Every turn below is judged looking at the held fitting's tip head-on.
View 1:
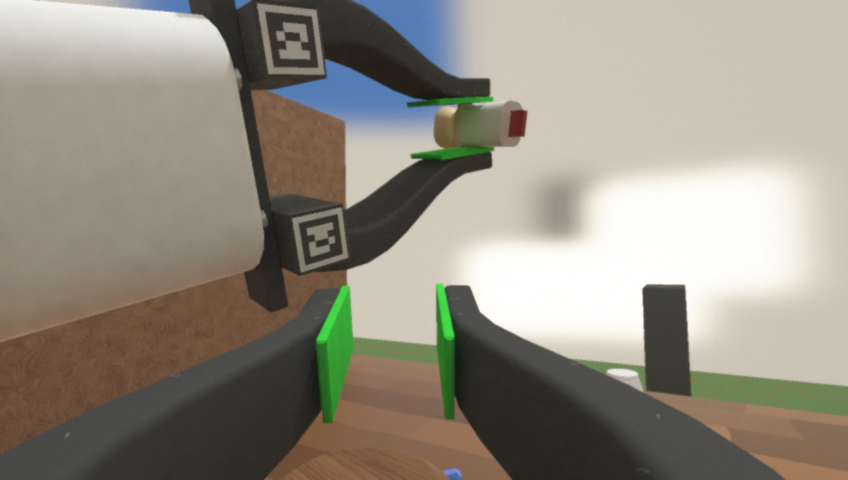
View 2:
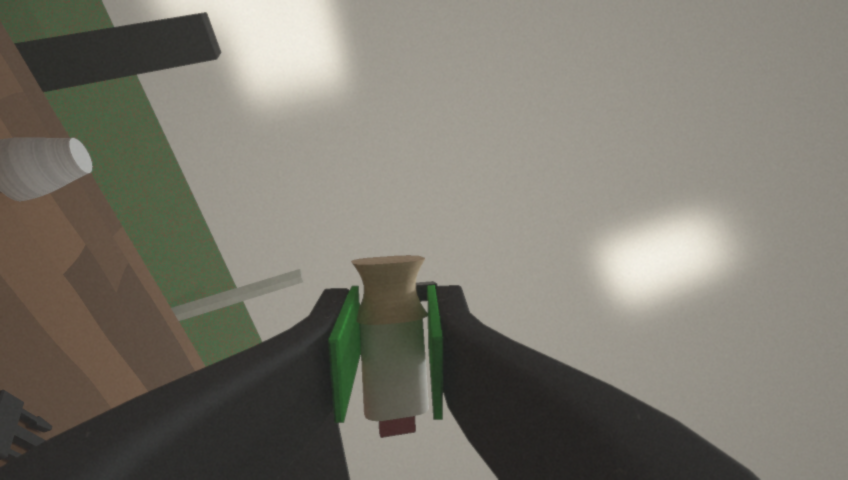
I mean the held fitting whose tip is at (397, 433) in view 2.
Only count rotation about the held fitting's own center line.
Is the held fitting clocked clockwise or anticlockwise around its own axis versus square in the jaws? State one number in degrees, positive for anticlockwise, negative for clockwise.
-11

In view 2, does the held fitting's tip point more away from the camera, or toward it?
away

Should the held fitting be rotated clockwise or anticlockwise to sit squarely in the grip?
anticlockwise
